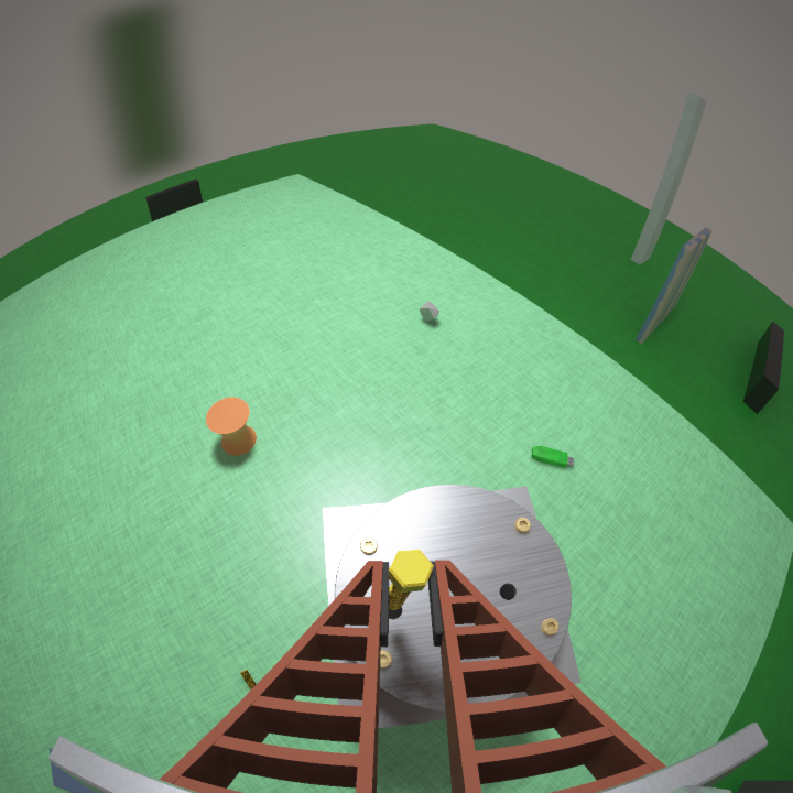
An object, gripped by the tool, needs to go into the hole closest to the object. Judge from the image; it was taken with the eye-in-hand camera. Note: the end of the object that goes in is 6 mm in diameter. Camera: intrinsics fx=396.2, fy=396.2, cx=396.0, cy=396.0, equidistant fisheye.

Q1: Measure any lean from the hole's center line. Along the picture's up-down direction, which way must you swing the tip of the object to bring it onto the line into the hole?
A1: Upward
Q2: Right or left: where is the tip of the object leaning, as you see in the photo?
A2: left
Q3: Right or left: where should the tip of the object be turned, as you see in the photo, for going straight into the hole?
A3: right
